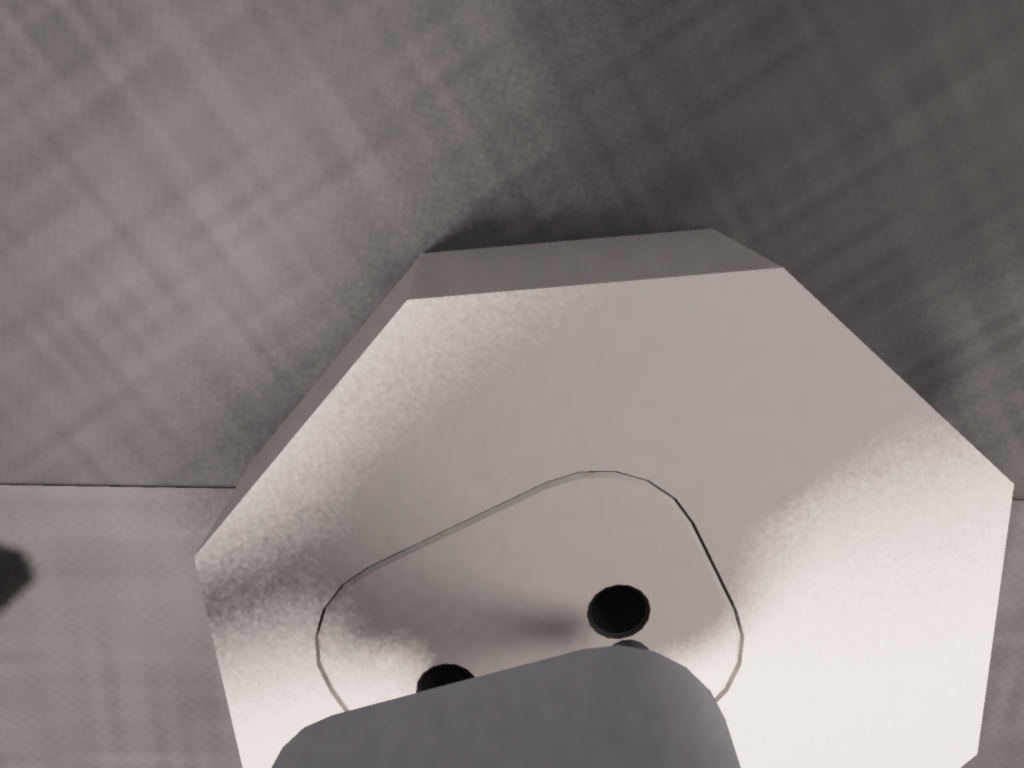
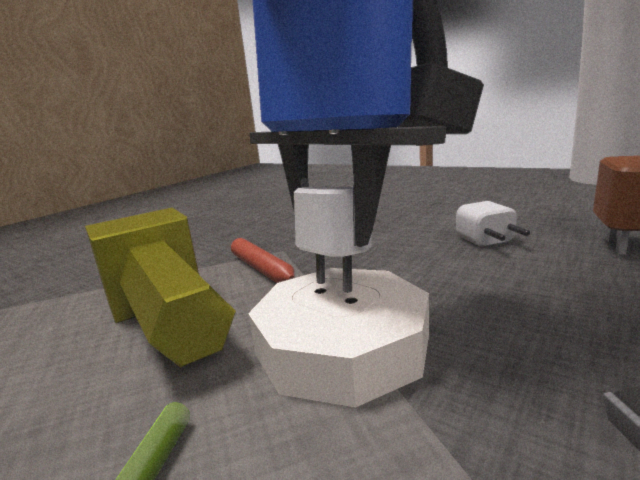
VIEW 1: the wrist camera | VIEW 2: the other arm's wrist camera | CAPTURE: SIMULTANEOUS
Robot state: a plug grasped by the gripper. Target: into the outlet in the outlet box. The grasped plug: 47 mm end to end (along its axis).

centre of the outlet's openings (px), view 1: (531, 651)
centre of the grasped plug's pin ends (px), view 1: (531, 683)
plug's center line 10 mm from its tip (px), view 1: (524, 750)
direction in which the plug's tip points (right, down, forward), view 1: [0.08, -0.21, 0.97]
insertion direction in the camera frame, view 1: [-0.04, -0.33, 0.94]
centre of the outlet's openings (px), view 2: (335, 295)
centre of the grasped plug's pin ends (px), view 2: (333, 287)
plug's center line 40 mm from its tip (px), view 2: (332, 203)
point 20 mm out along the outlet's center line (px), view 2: (331, 256)
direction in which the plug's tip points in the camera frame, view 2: [0.02, 0.98, 0.18]
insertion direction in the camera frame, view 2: [0.09, 0.94, 0.33]
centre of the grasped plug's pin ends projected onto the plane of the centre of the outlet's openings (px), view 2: (334, 295)
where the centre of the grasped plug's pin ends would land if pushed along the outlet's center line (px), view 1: (528, 654)
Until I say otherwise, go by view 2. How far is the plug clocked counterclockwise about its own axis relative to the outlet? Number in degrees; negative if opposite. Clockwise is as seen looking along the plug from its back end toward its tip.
-8.1
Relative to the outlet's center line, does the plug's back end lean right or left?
right
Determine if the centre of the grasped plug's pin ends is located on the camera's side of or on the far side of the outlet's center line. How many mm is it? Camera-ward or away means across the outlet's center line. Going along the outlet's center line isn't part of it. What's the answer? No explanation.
far side, 0.2 mm
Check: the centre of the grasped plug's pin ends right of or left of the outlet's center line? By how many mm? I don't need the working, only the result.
left, 0.4 mm
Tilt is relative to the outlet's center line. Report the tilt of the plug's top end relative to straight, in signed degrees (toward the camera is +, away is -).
-9.1°
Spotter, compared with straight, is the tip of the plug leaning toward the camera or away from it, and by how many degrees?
Toward the camera, 9.1°
